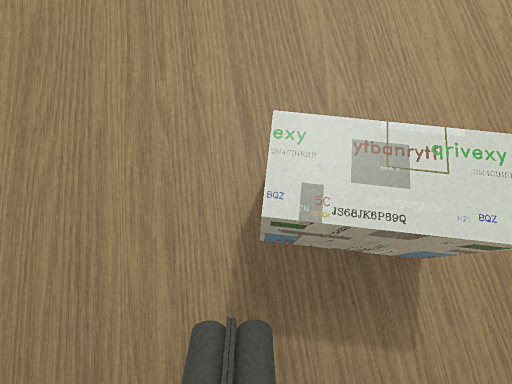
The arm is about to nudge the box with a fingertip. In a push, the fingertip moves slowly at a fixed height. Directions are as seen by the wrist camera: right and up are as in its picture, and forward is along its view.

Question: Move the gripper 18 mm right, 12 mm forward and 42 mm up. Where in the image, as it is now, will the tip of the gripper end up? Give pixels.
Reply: [277, 215]

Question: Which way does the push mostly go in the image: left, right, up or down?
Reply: up

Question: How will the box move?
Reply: It slides, and turns clockwise by about 15° (seen from above).

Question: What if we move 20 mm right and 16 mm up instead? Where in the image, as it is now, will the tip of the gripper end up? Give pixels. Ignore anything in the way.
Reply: [284, 287]

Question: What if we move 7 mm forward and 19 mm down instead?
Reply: [233, 367]

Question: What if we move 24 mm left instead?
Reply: [170, 328]
